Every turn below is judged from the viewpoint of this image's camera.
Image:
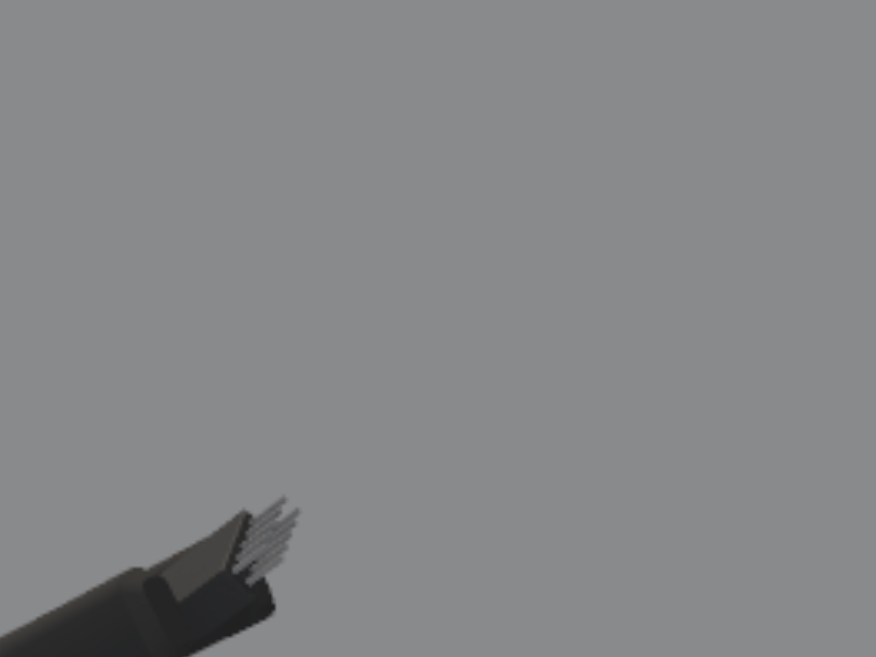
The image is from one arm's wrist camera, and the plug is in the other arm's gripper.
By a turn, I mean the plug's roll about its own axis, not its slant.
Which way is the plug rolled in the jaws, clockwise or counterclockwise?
Counterclockwise
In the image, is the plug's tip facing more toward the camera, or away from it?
Toward
